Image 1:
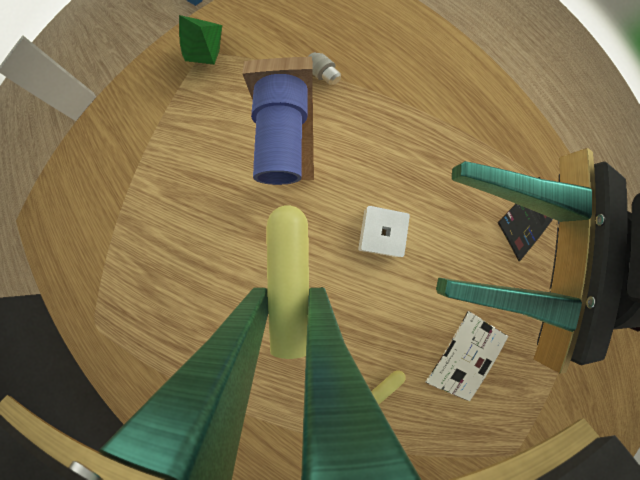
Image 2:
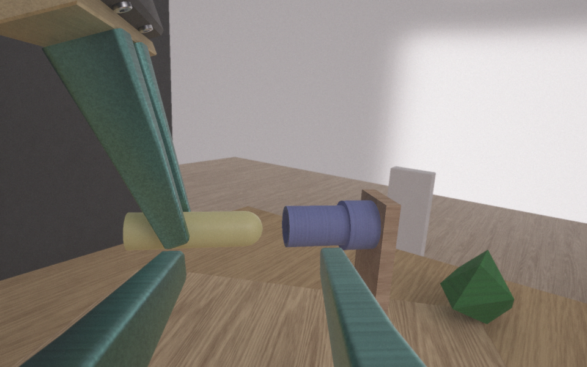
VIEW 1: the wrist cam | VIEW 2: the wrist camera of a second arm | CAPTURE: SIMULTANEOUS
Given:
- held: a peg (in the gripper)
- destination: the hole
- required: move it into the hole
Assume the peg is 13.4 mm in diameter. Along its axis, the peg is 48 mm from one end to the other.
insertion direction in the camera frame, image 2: [0.98, 0.00, 0.22]
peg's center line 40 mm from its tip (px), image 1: (289, 328)
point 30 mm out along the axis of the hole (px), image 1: (277, 267)
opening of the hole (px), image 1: (277, 178)
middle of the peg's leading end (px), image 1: (287, 206)
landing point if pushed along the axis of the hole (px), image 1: (287, 177)
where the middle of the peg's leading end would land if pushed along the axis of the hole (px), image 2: (287, 227)
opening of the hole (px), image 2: (285, 226)
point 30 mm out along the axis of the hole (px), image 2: (208, 228)
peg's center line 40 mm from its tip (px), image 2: (152, 230)
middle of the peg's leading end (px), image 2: (262, 228)
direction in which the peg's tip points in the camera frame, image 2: [0.98, 0.00, 0.22]
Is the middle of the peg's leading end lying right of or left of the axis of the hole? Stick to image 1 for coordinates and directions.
right
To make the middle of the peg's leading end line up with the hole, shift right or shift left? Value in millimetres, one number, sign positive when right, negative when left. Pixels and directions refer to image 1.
-3
